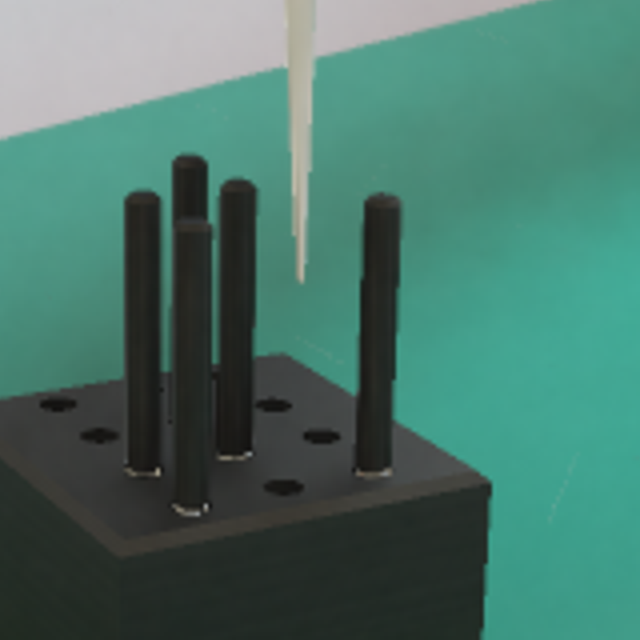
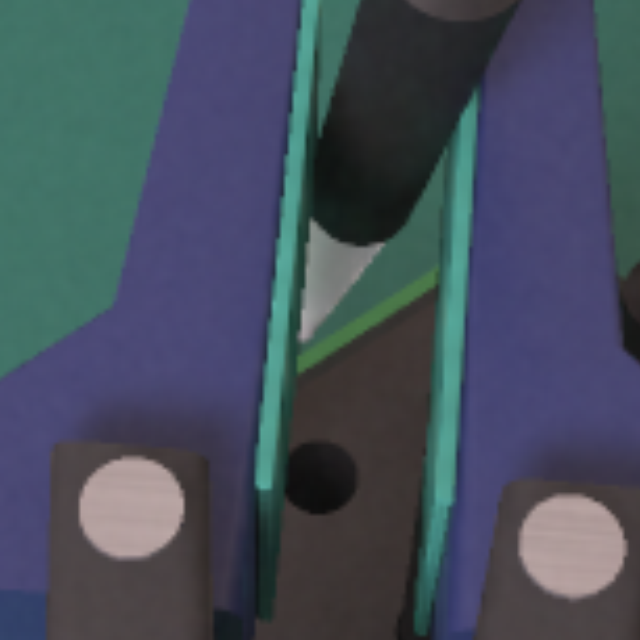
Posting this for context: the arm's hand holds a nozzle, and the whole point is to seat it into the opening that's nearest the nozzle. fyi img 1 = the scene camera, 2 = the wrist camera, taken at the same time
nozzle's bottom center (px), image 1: (300, 282)
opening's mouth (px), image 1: (283, 487)
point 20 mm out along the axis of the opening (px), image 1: (286, 376)
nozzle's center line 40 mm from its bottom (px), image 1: (300, 34)
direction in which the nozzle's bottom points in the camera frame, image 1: [0.00, 0.99, 0.13]
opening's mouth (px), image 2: (319, 477)
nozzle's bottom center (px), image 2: (303, 334)
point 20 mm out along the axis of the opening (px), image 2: (323, 389)
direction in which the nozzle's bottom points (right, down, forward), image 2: [-0.06, 0.23, 0.97]
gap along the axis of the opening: 35.6 mm
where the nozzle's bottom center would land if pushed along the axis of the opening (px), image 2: (299, 499)
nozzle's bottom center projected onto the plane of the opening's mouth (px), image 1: (295, 483)
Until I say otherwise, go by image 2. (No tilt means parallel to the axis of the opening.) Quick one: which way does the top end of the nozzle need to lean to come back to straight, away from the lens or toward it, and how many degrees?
Away from the lens, 15°
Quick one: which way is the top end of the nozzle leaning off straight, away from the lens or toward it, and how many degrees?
Toward the lens, 15°
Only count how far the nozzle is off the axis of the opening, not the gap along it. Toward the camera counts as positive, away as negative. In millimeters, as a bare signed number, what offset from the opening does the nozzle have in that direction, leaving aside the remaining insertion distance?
2.2
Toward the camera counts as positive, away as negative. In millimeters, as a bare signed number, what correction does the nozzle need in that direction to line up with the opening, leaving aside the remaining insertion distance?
-2.2
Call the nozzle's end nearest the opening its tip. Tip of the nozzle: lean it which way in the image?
Right
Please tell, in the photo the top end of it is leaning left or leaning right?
right
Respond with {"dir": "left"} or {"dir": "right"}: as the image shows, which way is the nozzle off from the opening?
{"dir": "left"}
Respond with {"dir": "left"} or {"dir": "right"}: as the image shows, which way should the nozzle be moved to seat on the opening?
{"dir": "right"}
